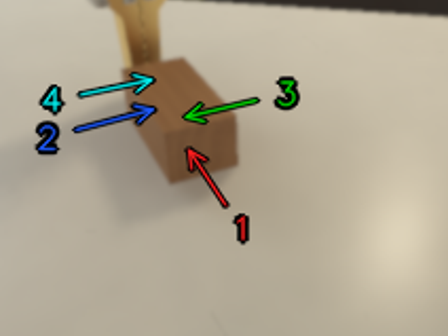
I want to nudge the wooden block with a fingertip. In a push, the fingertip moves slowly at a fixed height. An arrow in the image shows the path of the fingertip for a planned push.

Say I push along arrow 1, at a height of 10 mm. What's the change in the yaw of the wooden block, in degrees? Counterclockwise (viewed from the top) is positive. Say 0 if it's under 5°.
0
